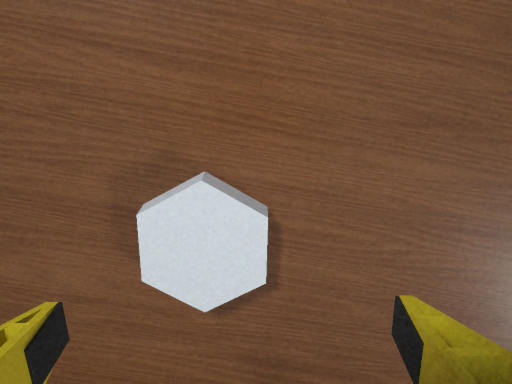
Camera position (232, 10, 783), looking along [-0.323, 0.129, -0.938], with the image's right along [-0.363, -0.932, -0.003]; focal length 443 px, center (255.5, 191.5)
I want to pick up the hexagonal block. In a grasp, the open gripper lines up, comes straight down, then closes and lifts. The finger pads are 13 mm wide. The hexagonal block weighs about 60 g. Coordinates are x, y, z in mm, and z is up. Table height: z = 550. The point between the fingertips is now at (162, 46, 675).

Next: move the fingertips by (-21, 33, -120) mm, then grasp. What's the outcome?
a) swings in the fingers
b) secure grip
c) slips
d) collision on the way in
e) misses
b

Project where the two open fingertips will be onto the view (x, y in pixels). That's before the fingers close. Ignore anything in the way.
(119, 236) and (286, 233)
